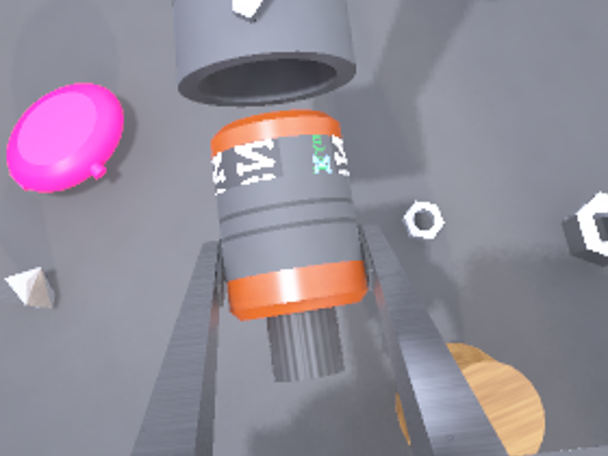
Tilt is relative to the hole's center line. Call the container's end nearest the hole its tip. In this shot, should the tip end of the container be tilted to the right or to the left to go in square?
It should be tilted to the right.

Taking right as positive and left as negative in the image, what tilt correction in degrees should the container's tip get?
2°

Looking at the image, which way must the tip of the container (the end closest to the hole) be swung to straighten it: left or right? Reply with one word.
right
